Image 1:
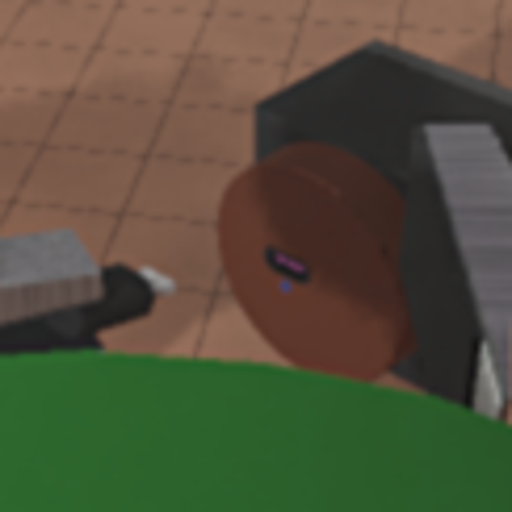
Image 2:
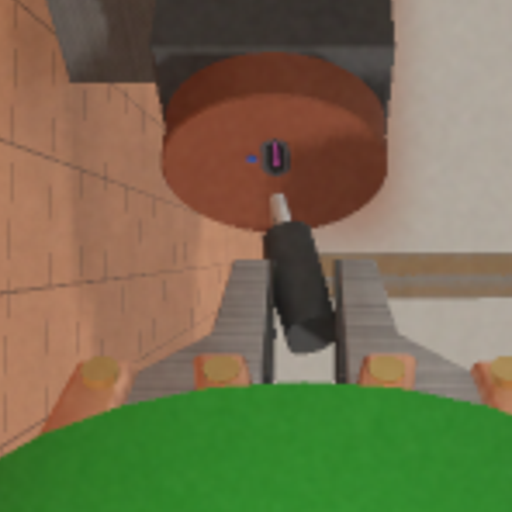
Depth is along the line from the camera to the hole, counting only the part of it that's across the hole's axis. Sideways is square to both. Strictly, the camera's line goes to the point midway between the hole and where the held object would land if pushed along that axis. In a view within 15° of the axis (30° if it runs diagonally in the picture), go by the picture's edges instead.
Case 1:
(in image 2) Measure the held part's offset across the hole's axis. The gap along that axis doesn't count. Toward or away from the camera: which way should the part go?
Away from the camera
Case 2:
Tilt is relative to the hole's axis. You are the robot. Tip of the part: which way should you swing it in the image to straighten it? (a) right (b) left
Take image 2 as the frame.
a
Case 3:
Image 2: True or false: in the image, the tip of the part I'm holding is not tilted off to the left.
False
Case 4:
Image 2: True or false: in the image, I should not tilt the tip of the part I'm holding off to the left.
True
